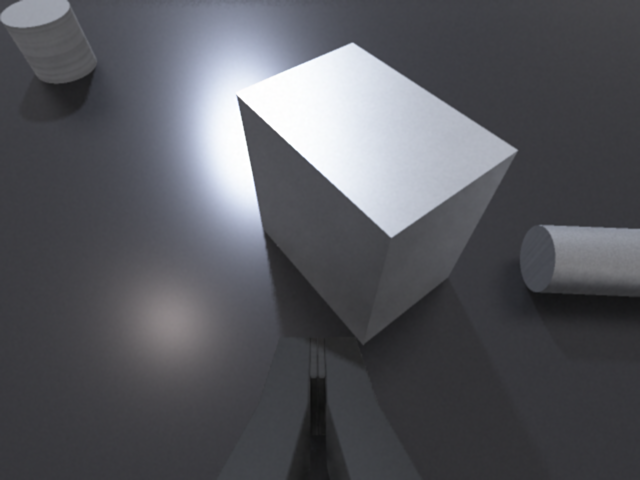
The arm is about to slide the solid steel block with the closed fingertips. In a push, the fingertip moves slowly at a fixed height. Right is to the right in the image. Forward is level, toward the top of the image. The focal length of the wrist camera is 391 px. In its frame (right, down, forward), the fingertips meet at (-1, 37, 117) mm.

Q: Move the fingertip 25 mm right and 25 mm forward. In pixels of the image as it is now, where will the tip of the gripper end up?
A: (391, 287)

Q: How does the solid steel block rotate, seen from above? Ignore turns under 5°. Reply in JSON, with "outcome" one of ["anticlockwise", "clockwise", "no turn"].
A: {"outcome": "anticlockwise"}
